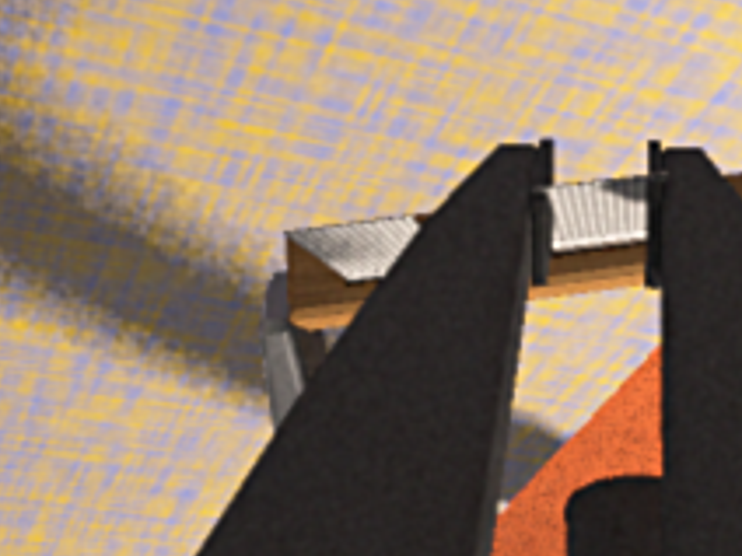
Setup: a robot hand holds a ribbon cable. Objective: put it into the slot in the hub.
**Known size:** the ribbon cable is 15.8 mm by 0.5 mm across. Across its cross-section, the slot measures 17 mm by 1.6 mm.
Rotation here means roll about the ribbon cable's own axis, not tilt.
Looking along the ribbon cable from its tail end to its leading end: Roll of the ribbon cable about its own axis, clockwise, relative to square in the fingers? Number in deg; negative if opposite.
-8
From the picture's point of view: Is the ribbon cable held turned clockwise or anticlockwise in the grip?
anticlockwise
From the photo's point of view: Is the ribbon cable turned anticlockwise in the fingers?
yes
